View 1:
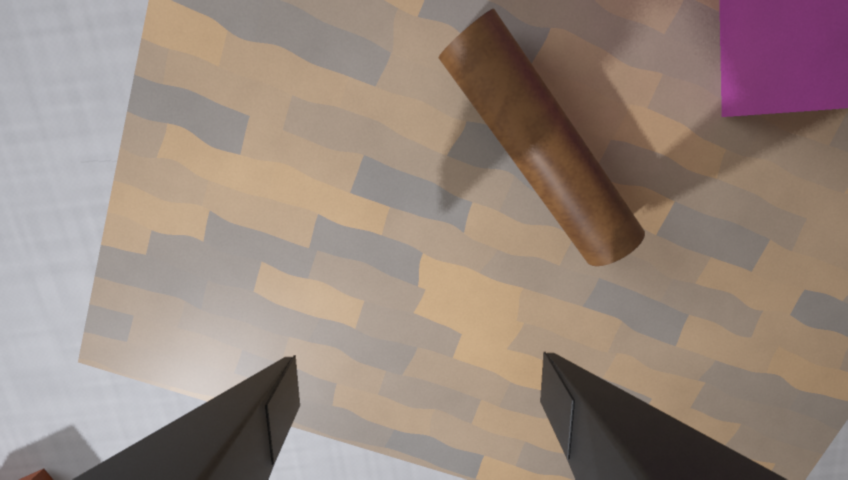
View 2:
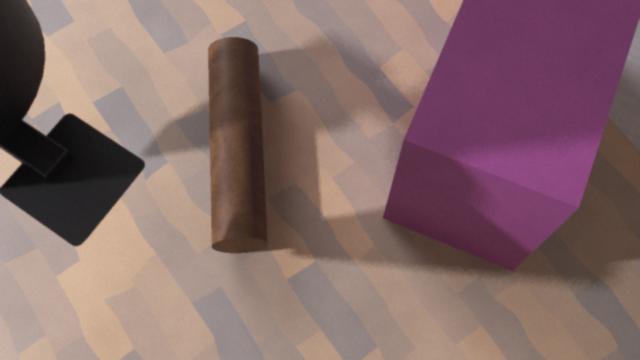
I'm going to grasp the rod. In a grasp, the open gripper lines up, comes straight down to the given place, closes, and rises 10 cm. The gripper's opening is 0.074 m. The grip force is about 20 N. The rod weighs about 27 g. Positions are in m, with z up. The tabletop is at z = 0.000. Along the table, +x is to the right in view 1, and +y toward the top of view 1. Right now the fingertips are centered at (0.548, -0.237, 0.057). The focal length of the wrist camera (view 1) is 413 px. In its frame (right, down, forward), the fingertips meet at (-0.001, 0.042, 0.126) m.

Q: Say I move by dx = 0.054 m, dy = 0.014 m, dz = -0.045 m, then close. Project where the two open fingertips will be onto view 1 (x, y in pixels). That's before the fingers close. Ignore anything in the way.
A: (461, 285) and (644, 283)

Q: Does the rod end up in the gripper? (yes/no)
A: no
